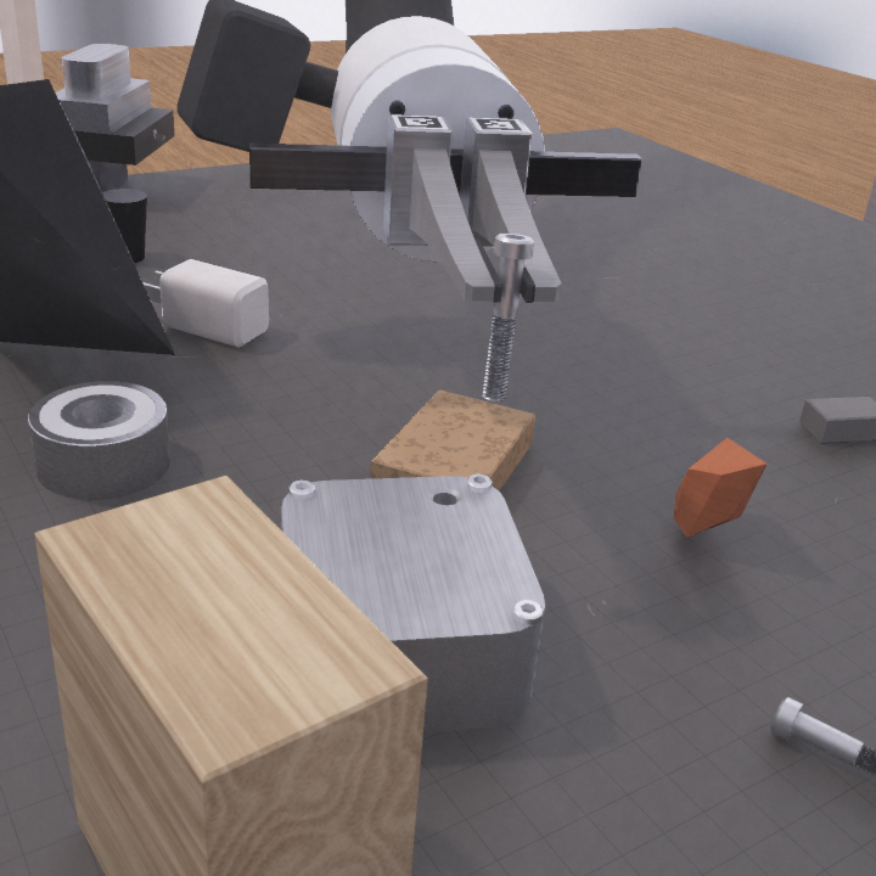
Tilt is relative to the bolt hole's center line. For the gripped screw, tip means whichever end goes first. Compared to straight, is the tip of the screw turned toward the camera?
Yes
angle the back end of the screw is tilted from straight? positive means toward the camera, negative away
-8°
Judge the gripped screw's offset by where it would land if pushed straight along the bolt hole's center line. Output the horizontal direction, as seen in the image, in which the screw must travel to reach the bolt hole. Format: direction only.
left
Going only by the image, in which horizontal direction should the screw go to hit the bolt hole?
Leftward
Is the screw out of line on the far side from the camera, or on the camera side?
On the far side from the camera, 3.5 mm.
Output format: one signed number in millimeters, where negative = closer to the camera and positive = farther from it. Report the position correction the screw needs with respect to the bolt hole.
-3.5
